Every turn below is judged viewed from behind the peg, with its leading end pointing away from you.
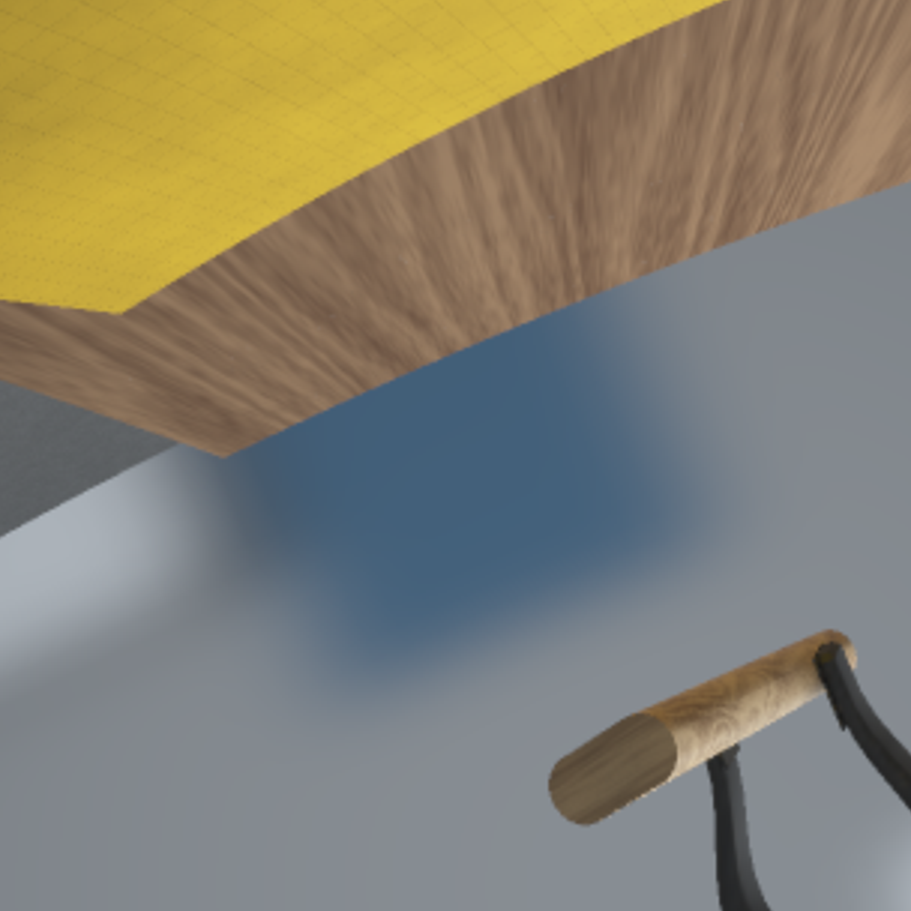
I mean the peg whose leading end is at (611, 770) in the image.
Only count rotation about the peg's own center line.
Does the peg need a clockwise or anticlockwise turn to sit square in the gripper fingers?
Anticlockwise

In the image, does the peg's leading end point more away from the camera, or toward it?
Toward
